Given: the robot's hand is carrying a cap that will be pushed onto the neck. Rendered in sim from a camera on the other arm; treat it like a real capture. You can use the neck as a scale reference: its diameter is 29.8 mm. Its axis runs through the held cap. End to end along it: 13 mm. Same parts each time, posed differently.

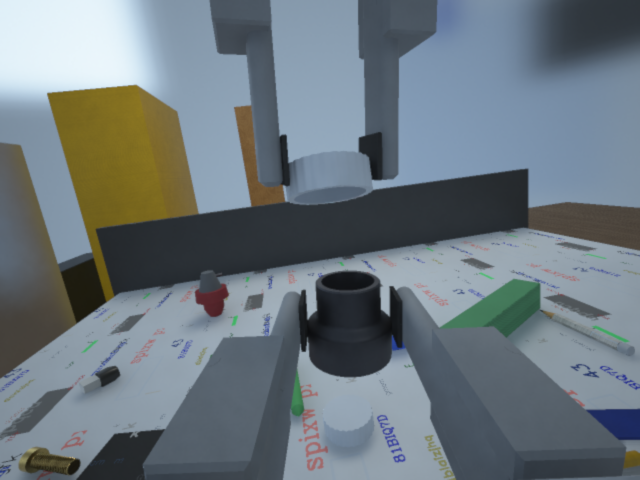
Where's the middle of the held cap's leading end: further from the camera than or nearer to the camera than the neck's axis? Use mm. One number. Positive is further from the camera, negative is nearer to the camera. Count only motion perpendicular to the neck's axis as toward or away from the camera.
-1
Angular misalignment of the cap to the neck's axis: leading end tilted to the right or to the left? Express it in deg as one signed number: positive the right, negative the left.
5
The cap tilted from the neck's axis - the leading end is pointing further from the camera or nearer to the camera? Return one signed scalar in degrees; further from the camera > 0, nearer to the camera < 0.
-16

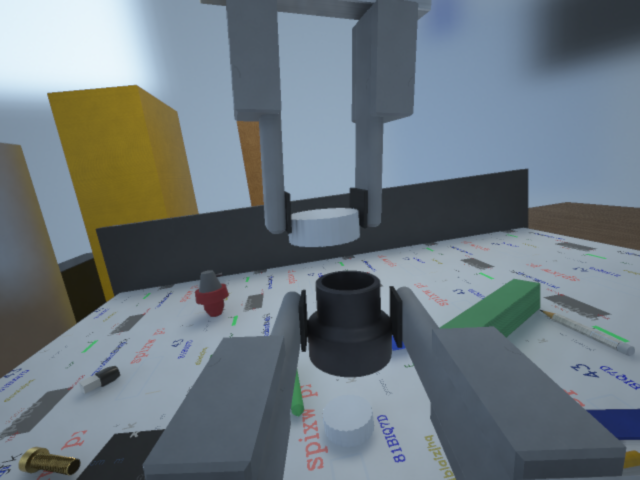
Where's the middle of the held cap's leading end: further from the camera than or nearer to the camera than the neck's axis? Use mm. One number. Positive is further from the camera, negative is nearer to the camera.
24
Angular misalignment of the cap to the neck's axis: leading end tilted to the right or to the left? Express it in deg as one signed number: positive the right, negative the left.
2
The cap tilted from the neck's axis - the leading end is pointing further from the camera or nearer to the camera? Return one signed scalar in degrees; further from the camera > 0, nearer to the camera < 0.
0
